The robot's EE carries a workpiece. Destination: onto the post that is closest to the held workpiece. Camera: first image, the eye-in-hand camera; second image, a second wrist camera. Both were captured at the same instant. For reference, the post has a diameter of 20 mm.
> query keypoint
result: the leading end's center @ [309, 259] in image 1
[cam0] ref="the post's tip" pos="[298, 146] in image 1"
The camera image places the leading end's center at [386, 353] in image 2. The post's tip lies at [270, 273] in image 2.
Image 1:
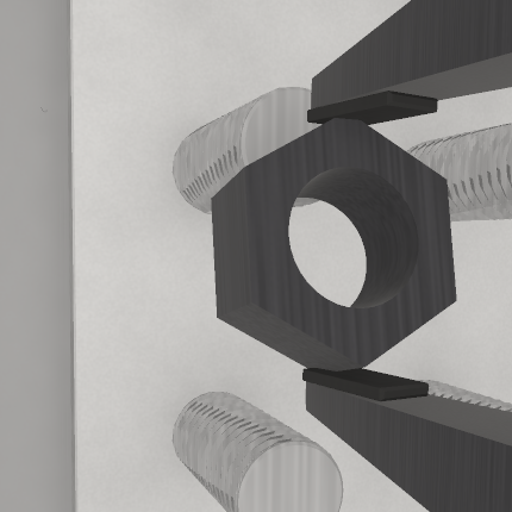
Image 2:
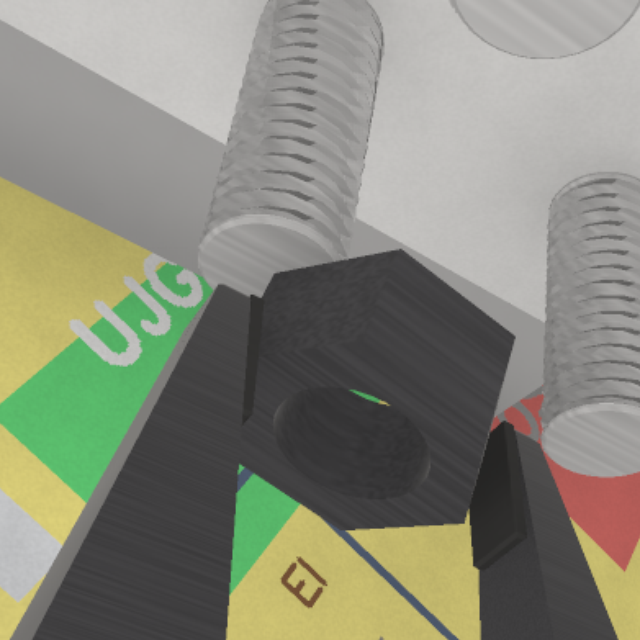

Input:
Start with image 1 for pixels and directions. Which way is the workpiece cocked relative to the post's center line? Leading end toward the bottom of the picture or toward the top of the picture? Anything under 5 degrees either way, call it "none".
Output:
down
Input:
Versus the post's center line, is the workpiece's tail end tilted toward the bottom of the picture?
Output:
no
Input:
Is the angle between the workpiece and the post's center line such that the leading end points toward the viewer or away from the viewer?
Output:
toward
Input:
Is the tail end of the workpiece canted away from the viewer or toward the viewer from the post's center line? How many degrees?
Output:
away, 3 degrees
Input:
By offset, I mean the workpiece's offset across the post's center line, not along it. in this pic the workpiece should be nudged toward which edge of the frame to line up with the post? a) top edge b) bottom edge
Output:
a
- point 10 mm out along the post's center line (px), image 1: [322, 139]
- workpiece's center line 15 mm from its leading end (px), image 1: [349, 239]
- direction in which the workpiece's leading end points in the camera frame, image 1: [-0.40, 0.12, 0.91]
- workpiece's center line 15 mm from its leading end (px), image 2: [355, 434]
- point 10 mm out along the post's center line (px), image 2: [257, 333]
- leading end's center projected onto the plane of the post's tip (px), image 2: [389, 330]
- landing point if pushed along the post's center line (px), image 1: [300, 258]
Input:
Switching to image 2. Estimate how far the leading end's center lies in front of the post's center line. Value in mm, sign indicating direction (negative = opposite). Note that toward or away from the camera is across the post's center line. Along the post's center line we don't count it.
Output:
-7.2
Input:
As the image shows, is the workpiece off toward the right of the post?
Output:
Yes
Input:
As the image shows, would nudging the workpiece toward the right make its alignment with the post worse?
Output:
Yes
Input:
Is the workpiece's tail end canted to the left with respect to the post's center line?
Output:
yes
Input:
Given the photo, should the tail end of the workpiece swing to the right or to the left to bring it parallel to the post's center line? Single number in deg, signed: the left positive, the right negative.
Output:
-10
